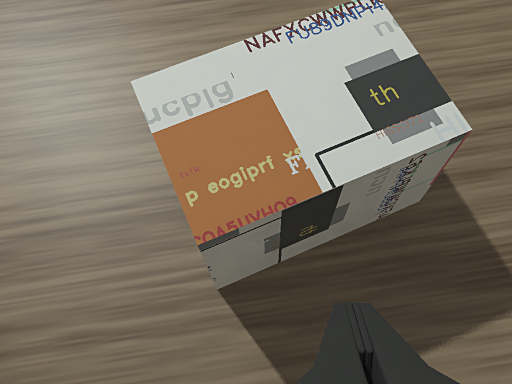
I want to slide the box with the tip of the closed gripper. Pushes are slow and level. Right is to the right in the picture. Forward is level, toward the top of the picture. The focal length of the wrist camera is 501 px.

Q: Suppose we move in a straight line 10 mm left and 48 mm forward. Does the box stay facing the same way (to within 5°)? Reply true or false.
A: true

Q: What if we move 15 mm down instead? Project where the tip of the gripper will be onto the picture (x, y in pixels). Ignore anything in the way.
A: (342, 329)

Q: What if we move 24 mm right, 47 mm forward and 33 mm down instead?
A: (393, 205)
